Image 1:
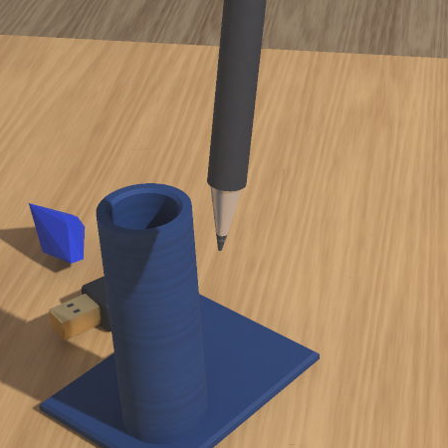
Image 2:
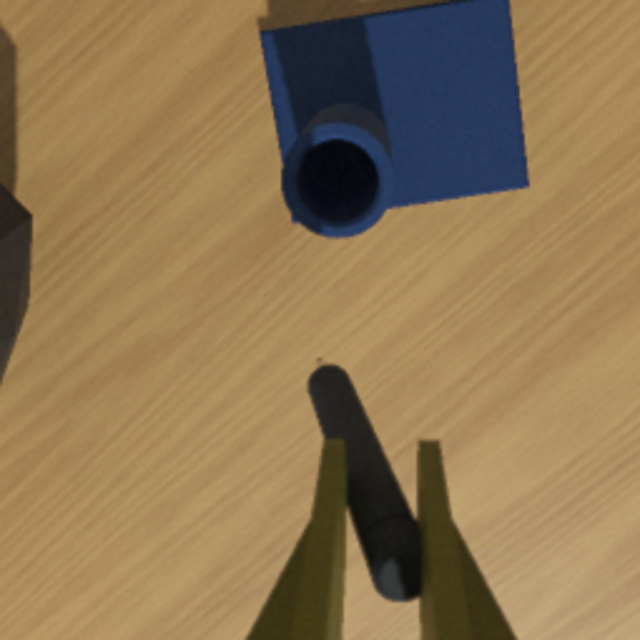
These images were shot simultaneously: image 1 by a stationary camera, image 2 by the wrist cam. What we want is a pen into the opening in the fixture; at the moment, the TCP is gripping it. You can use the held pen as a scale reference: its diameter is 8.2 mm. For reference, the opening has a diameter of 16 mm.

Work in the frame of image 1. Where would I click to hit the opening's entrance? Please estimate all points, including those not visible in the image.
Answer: (144, 208)
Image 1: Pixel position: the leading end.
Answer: (220, 249)
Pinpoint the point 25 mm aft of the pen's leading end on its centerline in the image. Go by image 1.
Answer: (230, 145)
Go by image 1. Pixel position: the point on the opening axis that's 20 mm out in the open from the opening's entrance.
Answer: (136, 134)
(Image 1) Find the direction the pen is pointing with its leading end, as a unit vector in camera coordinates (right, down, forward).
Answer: [-0.18, 0.89, 0.43]
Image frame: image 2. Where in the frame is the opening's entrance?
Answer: (337, 181)
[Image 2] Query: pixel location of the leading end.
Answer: (318, 359)
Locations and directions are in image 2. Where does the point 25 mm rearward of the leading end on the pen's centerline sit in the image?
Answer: (335, 400)
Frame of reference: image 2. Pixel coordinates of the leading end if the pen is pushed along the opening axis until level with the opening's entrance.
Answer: (320, 350)
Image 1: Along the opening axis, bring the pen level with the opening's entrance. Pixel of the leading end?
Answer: (221, 276)
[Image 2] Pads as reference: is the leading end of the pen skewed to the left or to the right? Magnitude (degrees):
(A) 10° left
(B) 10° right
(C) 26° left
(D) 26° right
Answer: A
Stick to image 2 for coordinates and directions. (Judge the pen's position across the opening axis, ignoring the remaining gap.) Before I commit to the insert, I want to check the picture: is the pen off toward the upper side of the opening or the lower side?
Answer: It's off toward the lower side in the picture.
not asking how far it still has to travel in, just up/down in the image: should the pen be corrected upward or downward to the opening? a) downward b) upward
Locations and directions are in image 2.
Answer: b
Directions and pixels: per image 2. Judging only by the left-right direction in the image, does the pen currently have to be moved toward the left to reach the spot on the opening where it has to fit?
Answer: No
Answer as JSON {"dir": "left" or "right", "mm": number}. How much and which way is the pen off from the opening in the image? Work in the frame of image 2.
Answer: {"dir": "left", "mm": 4}
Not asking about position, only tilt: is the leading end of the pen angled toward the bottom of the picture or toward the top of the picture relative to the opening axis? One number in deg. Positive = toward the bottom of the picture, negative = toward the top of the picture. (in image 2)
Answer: -1
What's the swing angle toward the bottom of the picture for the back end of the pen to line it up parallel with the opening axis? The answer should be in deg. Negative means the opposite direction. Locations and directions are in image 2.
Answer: -1
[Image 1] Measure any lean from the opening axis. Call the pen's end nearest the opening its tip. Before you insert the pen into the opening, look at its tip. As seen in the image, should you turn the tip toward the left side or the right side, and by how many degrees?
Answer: The right side, 8 degrees
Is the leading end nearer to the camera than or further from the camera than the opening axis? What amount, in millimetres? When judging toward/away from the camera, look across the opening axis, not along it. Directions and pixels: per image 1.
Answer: Nearer, 30 mm
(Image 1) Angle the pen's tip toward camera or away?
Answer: away
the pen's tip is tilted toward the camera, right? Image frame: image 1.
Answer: yes
